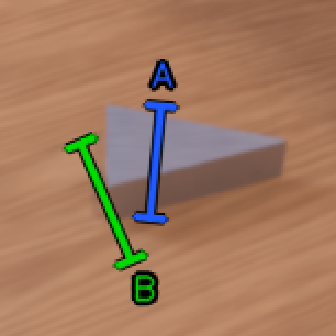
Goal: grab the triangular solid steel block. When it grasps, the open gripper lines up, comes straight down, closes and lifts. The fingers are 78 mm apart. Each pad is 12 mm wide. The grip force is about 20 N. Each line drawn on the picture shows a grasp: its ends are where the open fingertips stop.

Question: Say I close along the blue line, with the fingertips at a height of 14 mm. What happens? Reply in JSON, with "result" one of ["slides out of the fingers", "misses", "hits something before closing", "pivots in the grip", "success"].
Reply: {"result": "success"}
